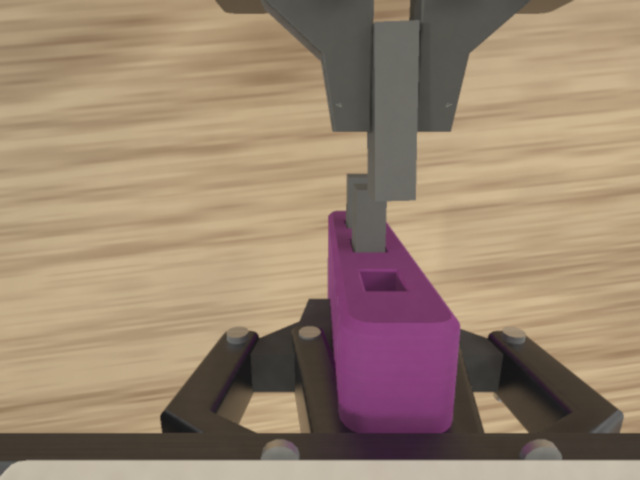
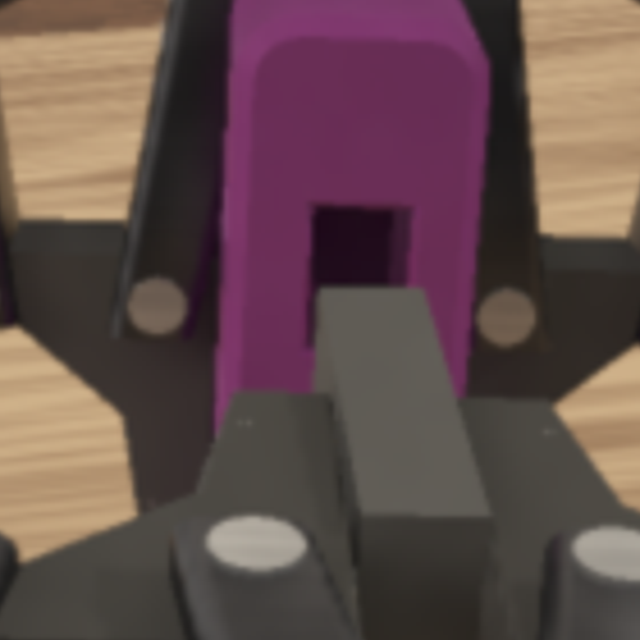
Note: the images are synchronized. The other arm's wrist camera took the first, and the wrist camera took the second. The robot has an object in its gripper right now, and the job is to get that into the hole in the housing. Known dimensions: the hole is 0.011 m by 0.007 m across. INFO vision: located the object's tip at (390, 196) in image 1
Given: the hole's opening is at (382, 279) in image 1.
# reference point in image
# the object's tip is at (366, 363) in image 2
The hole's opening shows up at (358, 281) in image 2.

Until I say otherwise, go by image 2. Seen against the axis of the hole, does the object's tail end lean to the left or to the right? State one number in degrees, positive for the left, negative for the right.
-1
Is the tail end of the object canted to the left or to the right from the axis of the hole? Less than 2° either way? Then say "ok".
ok
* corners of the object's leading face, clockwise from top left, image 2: (319, 286), (423, 289), (411, 436), (310, 435)
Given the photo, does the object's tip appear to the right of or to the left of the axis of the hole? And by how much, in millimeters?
0.5 mm left
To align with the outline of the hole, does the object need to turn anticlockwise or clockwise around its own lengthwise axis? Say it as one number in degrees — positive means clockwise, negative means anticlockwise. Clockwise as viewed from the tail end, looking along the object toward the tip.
0
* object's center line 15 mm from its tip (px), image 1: (390, 104)
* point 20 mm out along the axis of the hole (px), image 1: (386, 167)
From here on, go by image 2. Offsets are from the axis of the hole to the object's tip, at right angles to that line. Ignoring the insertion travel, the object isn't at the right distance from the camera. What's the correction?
Move it farther from the camera.
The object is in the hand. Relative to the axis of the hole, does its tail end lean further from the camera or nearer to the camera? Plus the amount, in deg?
2° further
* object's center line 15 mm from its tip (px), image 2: (393, 488)
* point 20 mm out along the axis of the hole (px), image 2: (382, 412)
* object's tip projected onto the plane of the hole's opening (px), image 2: (350, 269)
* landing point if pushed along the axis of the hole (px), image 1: (386, 281)
